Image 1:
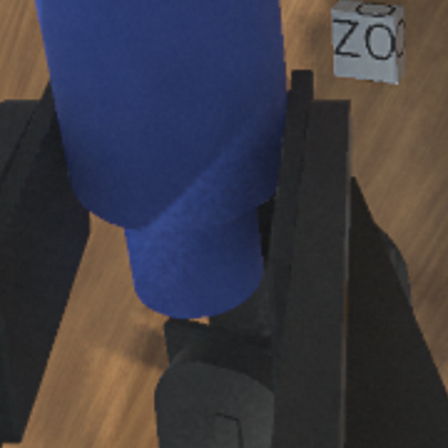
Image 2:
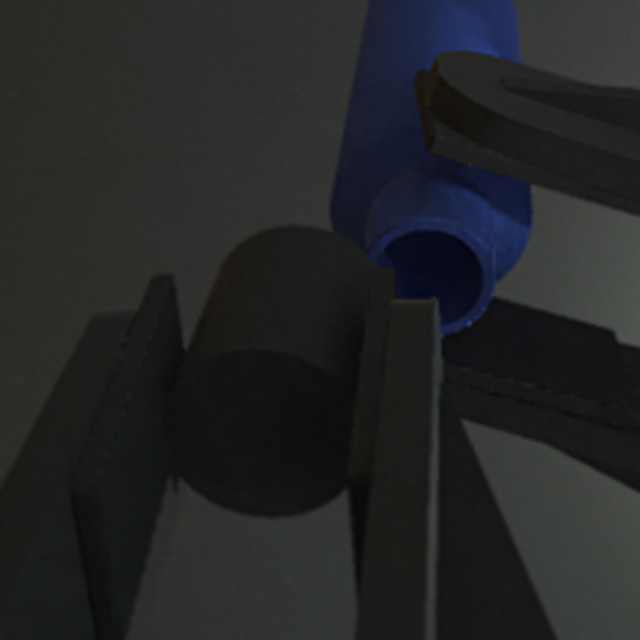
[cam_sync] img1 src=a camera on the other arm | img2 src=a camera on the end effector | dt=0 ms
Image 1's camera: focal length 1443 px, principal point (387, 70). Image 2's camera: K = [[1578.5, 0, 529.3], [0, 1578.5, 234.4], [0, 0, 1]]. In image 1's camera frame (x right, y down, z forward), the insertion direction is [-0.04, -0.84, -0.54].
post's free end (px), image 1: (198, 276)
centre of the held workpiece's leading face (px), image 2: (302, 302)
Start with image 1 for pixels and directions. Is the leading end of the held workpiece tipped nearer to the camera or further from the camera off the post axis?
nearer
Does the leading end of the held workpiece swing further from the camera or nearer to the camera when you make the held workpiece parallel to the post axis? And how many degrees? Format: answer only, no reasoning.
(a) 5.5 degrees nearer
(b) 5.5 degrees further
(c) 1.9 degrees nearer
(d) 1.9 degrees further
d
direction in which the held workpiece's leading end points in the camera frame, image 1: [-0.08, -0.82, -0.57]
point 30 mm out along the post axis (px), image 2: (420, 428)
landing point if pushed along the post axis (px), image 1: (267, 209)
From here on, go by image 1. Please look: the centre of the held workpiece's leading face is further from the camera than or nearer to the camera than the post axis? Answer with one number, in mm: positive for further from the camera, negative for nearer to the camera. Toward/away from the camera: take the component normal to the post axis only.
10.8
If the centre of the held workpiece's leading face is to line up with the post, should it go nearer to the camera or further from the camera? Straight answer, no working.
nearer
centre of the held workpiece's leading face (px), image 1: (268, 214)
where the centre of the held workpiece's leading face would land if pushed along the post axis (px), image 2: (303, 299)
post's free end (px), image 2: (428, 279)
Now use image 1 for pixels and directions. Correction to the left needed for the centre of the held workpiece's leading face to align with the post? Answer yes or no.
yes
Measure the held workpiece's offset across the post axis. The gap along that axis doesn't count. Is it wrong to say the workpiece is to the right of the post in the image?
No
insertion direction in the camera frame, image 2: [-0.03, -0.44, 0.90]
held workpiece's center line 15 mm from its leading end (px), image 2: (281, 376)
